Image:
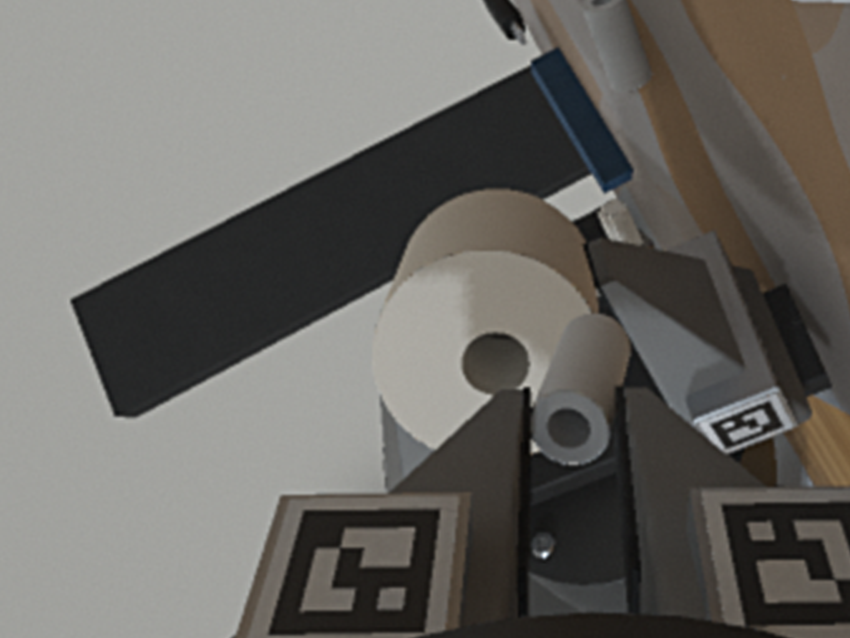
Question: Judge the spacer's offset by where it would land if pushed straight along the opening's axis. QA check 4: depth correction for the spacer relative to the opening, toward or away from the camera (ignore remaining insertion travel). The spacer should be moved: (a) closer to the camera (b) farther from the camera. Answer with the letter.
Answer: b
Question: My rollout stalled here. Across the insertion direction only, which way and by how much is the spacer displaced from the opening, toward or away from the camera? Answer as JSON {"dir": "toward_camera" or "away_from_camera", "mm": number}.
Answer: {"dir": "toward_camera", "mm": 9.5}
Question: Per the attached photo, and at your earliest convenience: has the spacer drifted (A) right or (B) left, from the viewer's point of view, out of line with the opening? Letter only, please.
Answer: A
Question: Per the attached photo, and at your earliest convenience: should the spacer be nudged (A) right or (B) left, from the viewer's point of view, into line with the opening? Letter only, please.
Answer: B
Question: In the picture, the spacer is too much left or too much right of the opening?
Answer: Too much right
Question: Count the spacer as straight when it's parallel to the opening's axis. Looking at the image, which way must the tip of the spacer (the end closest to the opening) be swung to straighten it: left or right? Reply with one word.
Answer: left
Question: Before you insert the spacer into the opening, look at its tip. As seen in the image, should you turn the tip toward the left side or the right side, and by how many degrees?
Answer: The left side, 11 degrees
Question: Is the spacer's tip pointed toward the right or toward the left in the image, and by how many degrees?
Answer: Toward the right, 11°
